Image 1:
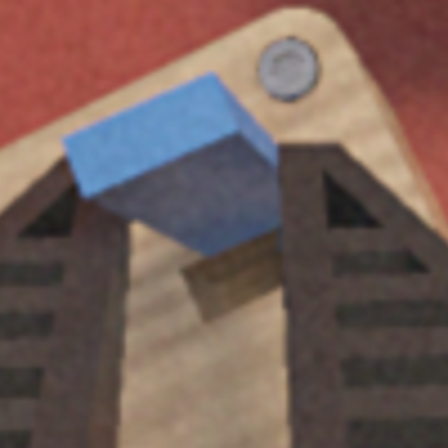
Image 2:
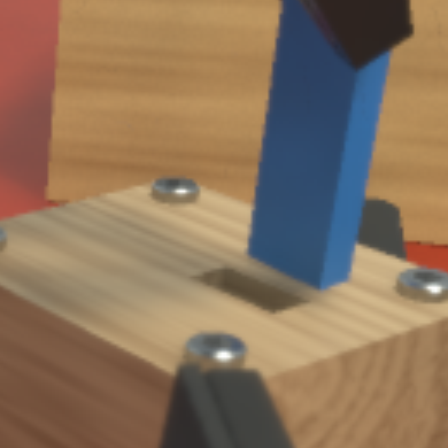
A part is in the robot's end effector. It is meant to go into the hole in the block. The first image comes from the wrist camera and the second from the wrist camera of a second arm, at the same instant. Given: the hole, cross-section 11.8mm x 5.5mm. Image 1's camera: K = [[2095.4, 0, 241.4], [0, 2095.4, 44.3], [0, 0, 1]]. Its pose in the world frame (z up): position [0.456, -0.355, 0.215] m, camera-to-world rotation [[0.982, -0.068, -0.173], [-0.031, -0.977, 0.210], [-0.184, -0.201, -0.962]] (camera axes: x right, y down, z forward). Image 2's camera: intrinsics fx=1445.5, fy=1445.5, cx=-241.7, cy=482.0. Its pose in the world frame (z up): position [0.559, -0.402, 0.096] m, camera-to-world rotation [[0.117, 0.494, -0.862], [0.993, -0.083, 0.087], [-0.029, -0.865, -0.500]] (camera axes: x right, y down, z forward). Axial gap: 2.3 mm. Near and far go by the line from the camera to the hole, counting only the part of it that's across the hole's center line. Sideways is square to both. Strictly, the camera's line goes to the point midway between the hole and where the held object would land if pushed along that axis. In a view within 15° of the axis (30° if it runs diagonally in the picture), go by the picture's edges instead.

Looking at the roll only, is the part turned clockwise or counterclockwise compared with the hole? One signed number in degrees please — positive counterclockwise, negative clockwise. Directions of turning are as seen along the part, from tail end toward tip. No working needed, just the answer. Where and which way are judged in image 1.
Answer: -2
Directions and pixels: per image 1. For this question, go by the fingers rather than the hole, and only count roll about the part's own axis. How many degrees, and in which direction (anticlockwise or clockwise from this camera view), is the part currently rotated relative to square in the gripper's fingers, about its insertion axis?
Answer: 21°, anticlockwise
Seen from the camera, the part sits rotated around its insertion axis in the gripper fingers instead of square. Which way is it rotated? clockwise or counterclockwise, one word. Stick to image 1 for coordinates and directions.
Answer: counterclockwise
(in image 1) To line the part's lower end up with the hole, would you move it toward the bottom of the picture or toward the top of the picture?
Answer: down
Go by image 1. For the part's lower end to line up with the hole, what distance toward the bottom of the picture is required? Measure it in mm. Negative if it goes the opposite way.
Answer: +4.6
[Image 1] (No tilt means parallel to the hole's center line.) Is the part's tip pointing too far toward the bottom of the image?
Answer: No
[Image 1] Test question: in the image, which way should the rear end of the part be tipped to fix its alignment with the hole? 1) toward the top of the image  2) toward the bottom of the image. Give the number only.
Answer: 1
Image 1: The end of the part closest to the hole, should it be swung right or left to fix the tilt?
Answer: It should be swung right.
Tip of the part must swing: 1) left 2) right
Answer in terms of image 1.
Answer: 2
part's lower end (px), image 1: (252, 212)
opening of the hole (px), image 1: (251, 267)
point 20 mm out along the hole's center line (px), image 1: (205, 242)
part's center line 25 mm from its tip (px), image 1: (212, 181)
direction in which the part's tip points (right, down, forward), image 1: [0.13, 0.17, 0.98]
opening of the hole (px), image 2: (248, 289)
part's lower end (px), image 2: (296, 267)
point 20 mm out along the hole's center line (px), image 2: (277, 99)
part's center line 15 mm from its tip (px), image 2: (319, 128)
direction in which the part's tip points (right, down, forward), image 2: [0.06, 0.83, 0.55]
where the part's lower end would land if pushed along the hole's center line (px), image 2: (293, 288)
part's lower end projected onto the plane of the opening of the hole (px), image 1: (257, 215)
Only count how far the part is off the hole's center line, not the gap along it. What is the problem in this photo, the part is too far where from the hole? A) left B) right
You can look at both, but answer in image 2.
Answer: B
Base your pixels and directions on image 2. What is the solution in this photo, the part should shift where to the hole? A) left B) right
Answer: A
